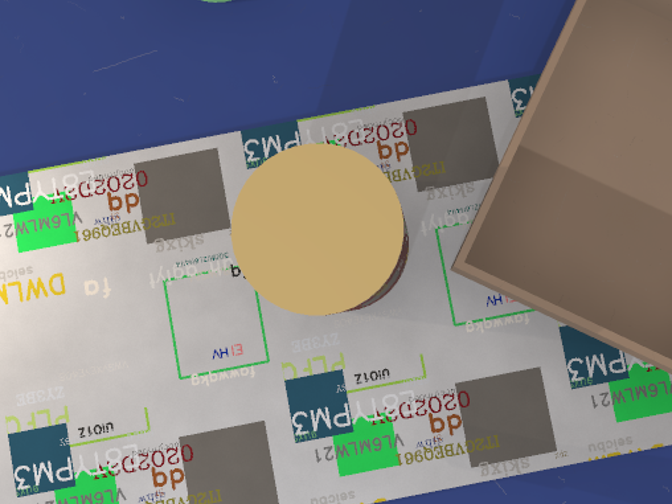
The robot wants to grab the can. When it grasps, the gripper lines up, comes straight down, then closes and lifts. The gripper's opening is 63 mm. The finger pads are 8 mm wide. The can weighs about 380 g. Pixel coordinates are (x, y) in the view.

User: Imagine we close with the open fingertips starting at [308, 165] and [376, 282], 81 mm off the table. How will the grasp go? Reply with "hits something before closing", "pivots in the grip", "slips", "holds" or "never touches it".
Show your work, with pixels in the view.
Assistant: Way in: a finger hits the can at [364, 287].
Answer: hits something before closing
